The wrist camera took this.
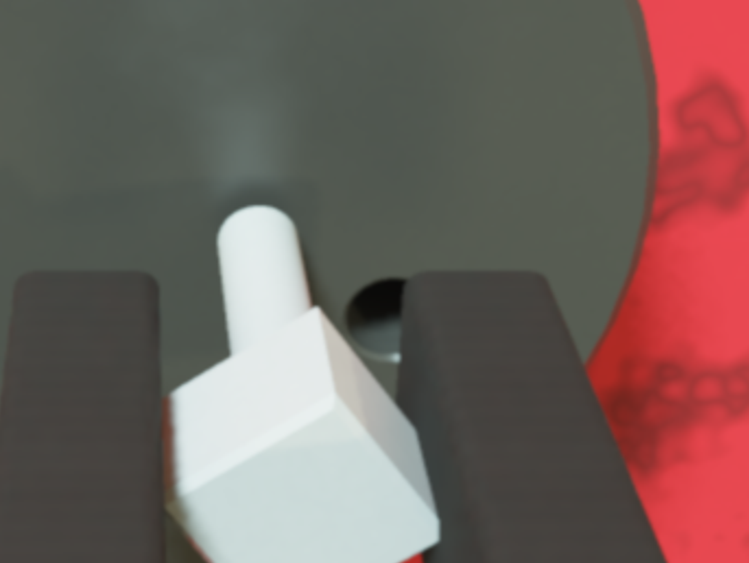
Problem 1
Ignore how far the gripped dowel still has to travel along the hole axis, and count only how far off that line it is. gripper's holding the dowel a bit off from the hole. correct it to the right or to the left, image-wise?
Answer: to the right

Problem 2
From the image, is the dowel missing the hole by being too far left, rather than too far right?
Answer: Yes

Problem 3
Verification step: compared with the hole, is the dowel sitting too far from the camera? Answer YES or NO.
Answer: NO

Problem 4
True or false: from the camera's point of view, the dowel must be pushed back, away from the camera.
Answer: True

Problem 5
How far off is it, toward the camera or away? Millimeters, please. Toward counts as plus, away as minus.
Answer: +10 mm
